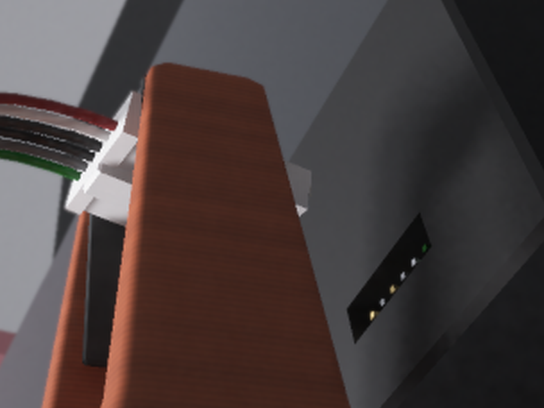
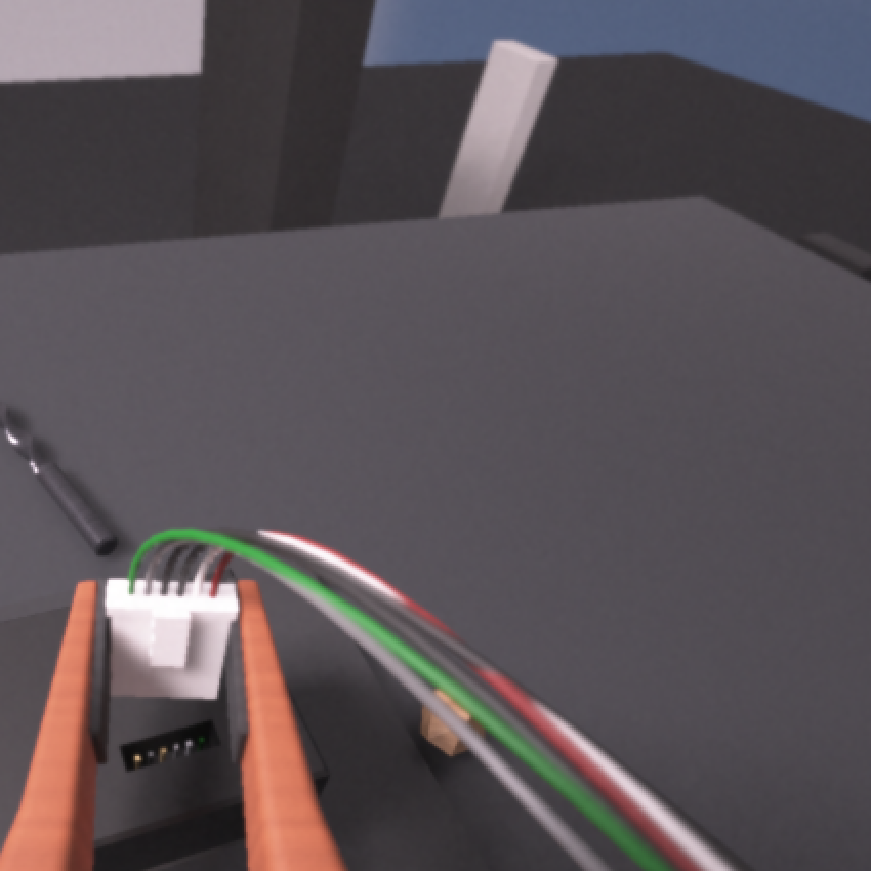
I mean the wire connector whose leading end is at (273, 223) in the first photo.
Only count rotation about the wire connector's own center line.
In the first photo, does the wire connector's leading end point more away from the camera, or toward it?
Away
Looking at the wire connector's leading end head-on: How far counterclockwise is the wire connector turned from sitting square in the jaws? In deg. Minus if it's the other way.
0
